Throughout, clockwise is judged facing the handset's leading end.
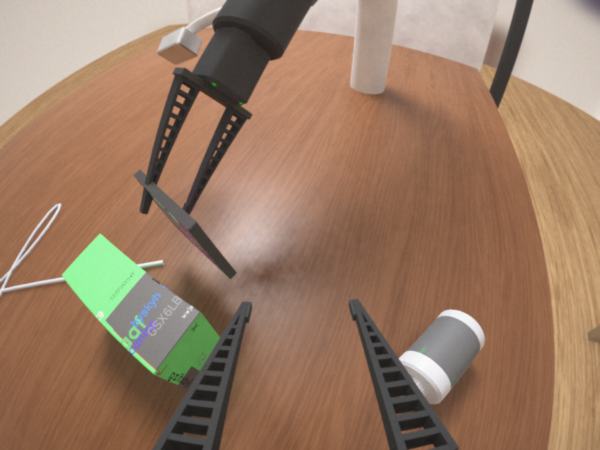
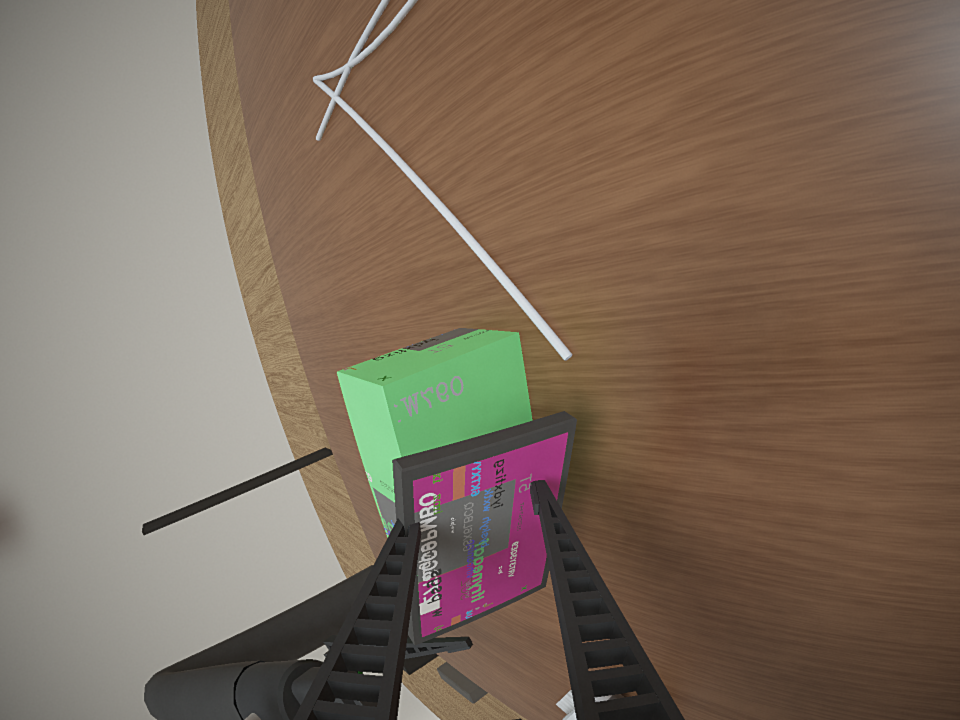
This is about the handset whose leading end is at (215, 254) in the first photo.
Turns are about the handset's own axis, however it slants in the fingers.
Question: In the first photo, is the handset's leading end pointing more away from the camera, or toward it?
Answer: toward
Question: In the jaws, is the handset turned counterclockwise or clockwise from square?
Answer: clockwise
